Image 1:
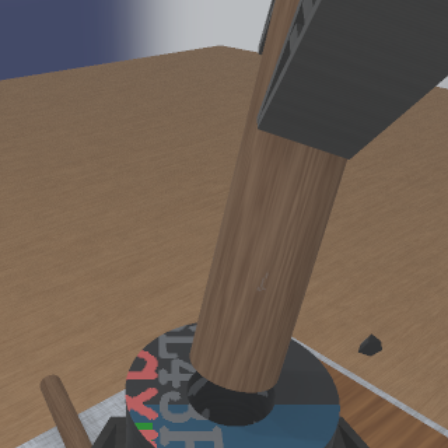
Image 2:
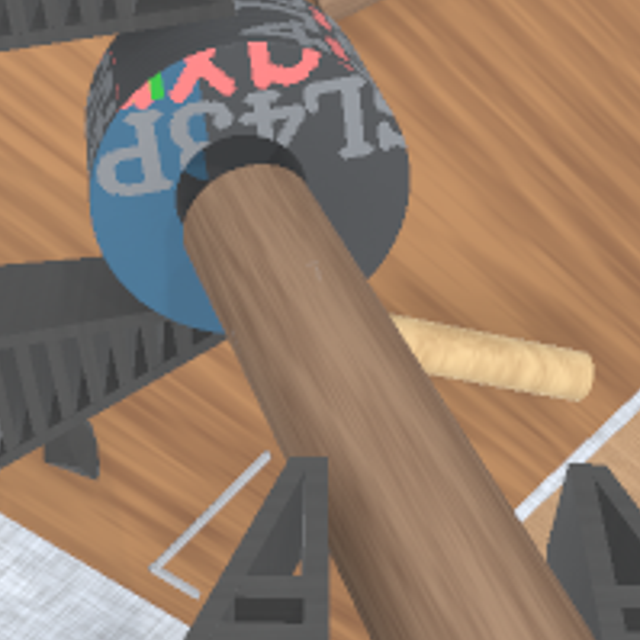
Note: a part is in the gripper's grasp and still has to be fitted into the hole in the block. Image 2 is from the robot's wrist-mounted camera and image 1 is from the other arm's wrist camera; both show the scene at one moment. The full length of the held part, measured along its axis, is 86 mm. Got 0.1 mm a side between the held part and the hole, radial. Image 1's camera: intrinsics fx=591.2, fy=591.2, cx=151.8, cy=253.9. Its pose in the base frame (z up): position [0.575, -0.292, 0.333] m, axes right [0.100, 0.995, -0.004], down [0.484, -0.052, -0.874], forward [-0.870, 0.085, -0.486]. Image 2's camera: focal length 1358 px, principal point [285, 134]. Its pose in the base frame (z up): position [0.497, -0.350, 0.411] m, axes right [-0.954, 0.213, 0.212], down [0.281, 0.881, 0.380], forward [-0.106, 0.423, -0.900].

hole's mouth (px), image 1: [230, 391]
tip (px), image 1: [233, 364]
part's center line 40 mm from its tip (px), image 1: [288, 167]
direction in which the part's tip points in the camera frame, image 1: [-0.18, 0.91, 0.38]
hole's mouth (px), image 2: [242, 196]
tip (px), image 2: [248, 222]
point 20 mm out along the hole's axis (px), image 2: [263, 269]
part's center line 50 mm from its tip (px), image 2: [407, 508]
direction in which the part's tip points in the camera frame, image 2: [-0.34, -0.52, 0.79]
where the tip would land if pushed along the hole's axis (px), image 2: [241, 196]
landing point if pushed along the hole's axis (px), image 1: [231, 392]
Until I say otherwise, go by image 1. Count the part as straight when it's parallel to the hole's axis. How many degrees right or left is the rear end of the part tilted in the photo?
8° right.
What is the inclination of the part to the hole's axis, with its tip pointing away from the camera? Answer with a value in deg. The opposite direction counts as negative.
-12
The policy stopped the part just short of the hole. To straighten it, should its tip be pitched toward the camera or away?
Its tip should be pitched away from the camera.
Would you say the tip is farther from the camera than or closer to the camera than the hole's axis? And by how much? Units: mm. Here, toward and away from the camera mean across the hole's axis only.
closer, 0.1 mm
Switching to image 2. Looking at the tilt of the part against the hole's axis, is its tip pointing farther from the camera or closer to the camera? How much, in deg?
closer, 12°
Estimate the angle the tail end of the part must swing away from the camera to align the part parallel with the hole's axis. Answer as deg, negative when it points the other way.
-12
